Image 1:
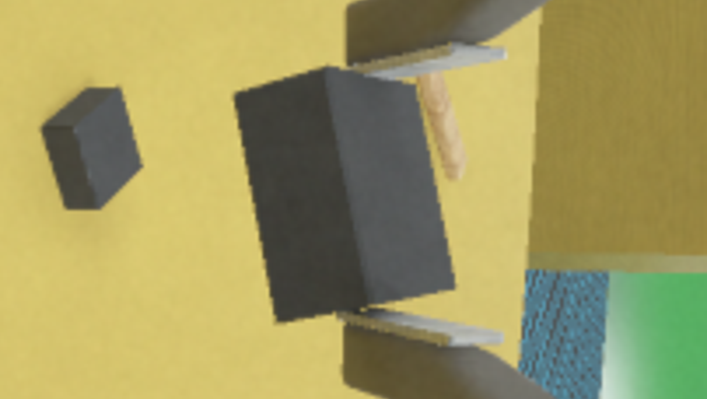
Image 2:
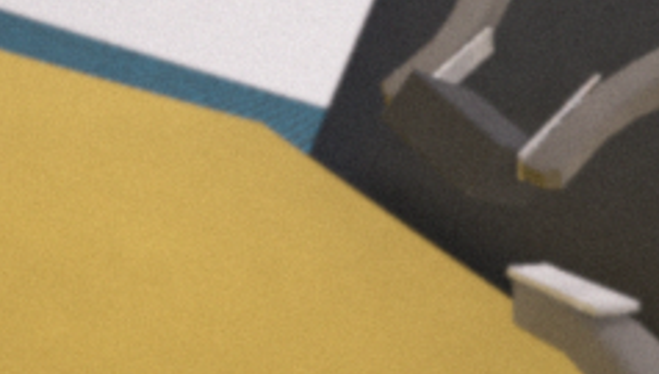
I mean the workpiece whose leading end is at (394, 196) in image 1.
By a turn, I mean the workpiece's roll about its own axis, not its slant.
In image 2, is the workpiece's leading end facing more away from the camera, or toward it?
Toward
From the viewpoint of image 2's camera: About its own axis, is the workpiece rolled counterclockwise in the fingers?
No
